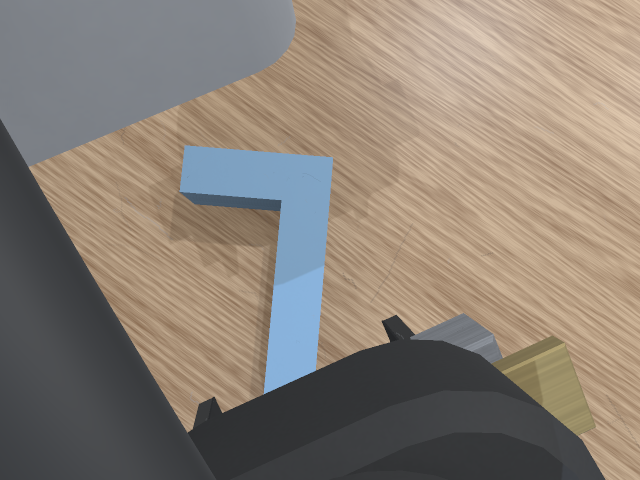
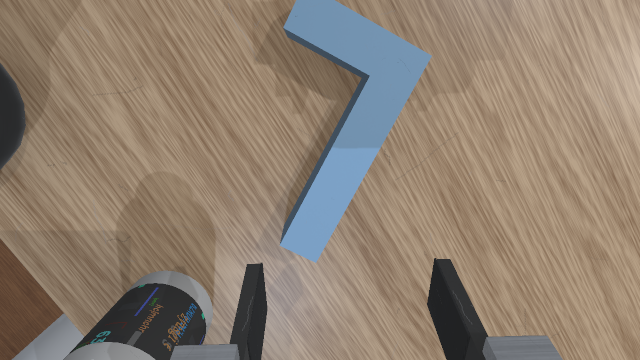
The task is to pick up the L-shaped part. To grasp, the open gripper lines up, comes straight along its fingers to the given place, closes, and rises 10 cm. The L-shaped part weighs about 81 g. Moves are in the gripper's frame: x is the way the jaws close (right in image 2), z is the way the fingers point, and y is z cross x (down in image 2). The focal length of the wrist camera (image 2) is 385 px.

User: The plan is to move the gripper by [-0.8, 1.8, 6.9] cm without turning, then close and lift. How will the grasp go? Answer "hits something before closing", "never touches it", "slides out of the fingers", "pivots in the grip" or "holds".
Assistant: holds
